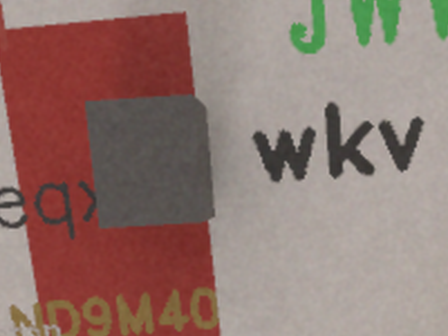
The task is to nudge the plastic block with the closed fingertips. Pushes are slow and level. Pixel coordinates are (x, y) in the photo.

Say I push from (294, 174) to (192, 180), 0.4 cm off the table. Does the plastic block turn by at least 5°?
Yes.

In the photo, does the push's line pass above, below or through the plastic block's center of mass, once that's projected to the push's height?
Below it

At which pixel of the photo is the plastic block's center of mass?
(155, 164)

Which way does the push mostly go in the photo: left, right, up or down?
left
